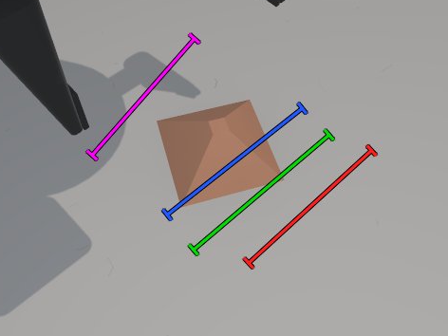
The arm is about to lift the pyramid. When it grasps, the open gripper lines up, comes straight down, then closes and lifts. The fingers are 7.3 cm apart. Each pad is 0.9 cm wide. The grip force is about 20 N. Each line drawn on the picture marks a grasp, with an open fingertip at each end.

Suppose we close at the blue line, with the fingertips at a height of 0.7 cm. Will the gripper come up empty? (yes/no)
yes
